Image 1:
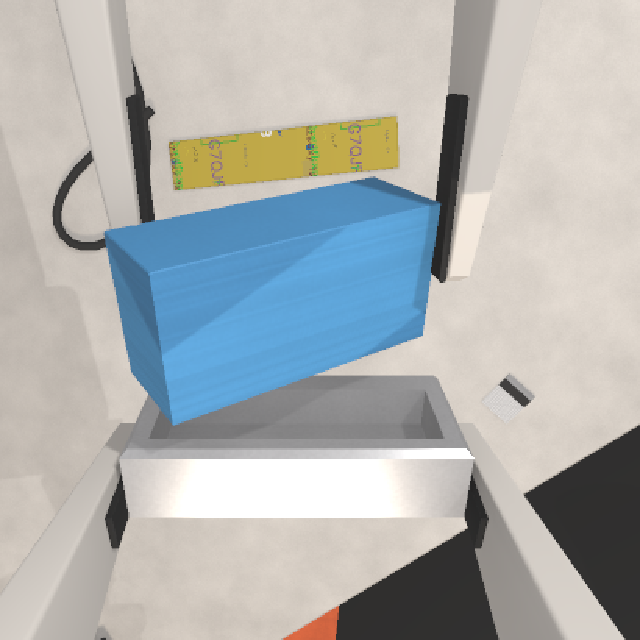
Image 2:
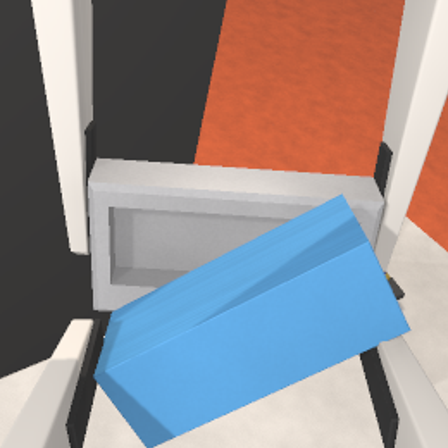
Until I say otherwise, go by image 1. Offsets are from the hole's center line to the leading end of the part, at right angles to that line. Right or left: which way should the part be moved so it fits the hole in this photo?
right
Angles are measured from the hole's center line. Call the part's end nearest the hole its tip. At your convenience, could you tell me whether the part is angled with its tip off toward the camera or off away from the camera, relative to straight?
Away
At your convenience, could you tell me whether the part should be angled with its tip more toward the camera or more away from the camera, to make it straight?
Toward
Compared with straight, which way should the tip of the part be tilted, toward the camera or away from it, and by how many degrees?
Toward the camera, 8°
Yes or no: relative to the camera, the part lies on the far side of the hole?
Yes
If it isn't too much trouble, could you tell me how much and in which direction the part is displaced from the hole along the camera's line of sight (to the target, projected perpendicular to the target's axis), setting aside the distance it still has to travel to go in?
2 mm away from the camera
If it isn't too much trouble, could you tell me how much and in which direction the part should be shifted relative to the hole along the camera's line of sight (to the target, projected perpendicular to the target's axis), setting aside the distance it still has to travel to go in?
2 mm toward the camera
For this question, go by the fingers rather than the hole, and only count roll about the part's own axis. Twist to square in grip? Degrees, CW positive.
+27°
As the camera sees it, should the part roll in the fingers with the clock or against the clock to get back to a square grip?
with the clock
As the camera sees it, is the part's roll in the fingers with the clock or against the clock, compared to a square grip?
against the clock
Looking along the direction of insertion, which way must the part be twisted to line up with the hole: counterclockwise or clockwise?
clockwise
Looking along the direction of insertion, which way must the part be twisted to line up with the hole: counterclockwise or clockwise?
clockwise
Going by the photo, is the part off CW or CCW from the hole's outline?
It's off 33° CCW.
